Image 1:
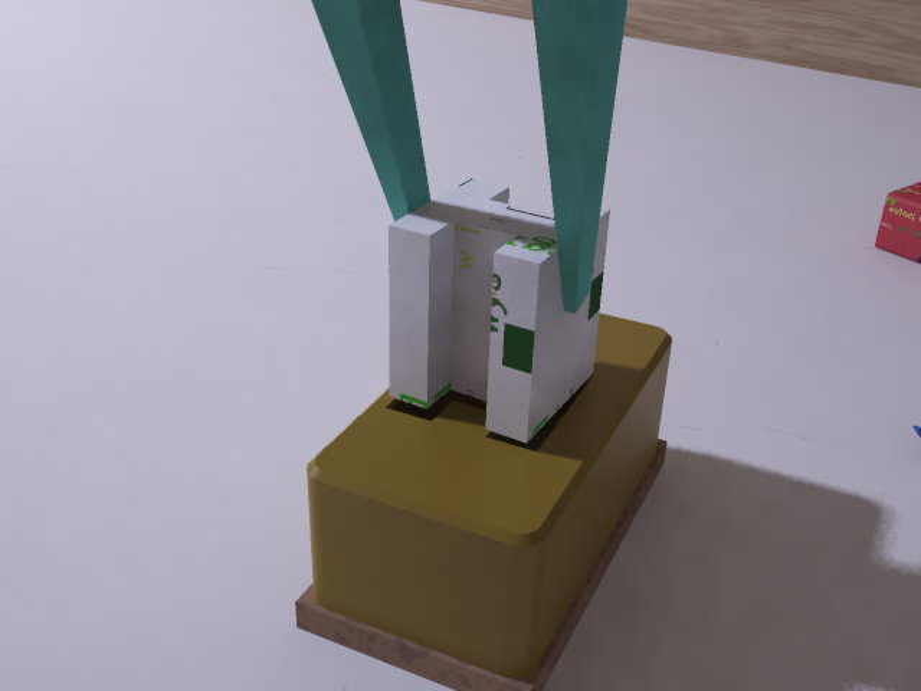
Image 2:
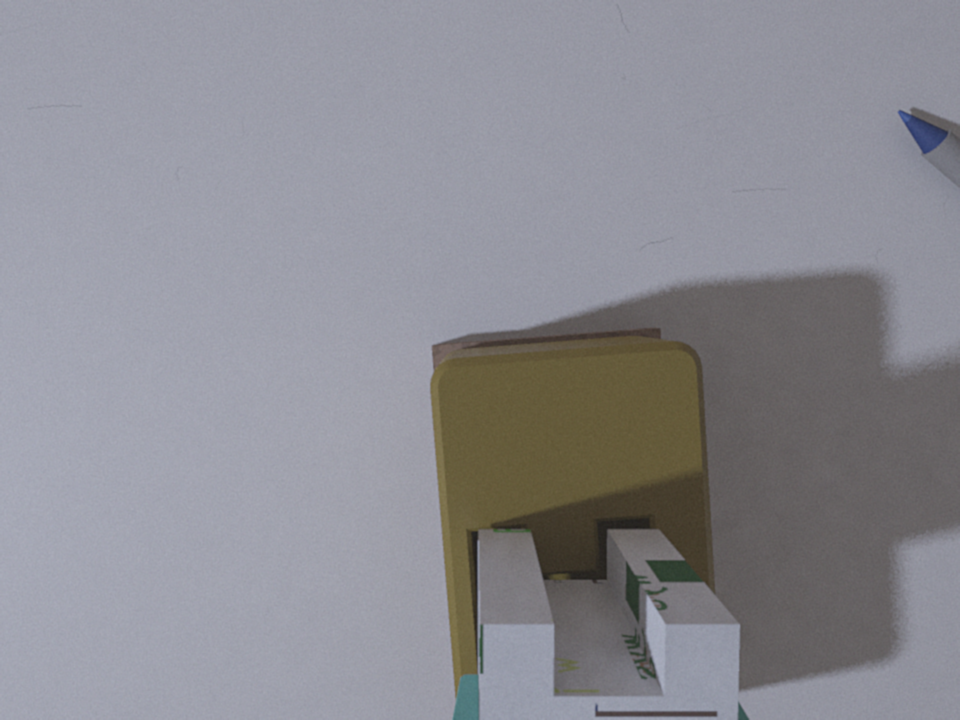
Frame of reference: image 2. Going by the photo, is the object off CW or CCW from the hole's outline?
It's off 4° CW.
